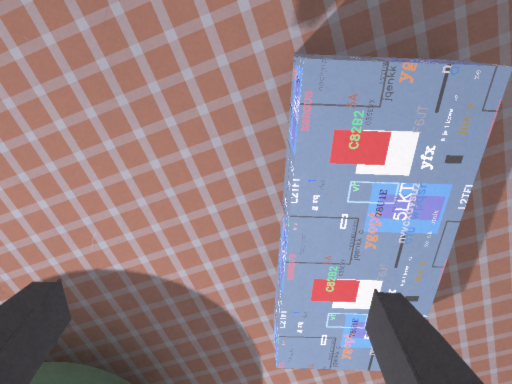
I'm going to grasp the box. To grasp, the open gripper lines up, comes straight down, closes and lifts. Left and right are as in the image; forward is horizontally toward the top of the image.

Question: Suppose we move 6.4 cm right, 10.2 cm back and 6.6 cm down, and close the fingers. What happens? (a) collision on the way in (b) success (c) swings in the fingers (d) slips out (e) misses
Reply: b

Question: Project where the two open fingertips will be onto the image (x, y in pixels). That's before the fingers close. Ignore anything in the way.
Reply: (255, 347) and (413, 352)

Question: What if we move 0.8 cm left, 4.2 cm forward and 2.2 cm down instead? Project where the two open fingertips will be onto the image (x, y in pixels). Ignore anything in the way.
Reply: (45, 160) and (343, 170)

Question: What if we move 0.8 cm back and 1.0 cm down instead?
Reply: (85, 297) and (358, 305)

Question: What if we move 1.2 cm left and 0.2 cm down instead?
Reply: (34, 295) and (332, 304)

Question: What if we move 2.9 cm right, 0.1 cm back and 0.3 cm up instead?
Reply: (150, 307) and (456, 316)

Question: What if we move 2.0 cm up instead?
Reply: (29, 351) and (390, 361)

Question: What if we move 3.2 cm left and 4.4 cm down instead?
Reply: (45, 231) and (270, 238)

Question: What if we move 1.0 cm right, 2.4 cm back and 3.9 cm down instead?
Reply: (142, 279) and (358, 286)

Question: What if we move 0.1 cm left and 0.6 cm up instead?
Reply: (53, 313) and (373, 323)
